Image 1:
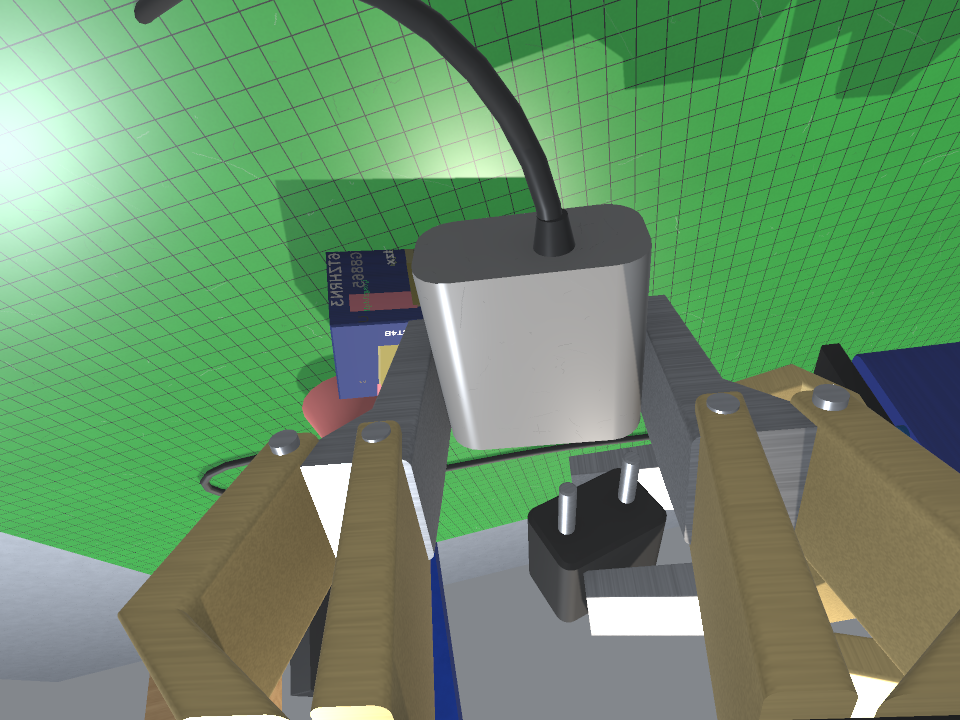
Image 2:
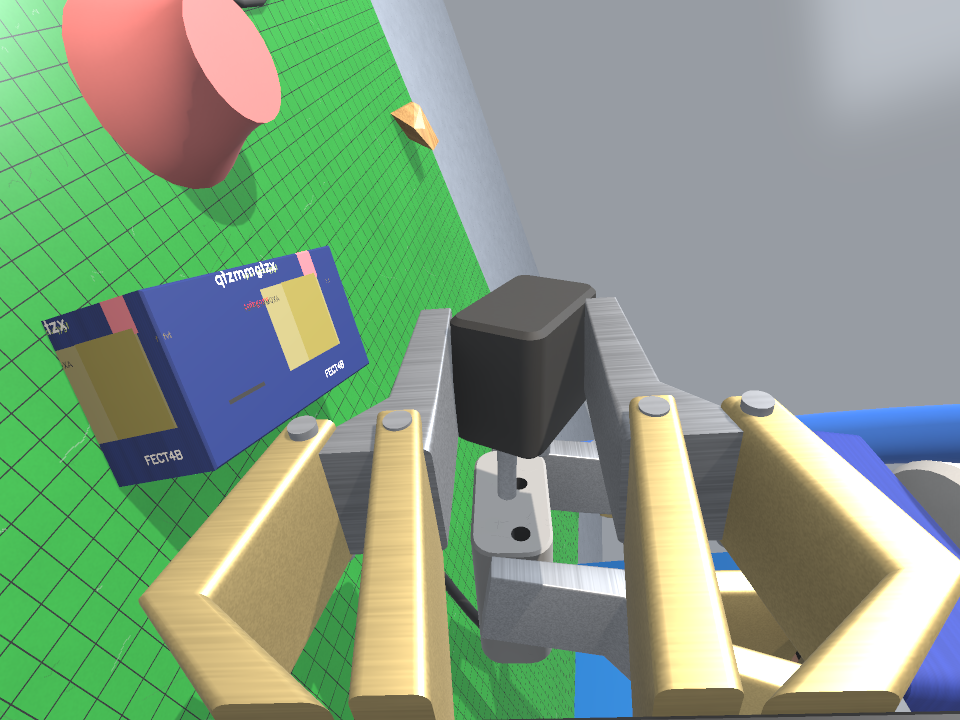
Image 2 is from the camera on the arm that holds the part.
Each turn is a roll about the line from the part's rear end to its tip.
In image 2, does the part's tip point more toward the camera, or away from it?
away

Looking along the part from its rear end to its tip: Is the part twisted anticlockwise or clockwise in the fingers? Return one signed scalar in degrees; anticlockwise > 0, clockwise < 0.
-28

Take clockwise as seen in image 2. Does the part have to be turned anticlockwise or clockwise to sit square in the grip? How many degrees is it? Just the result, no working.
28 degrees anticlockwise
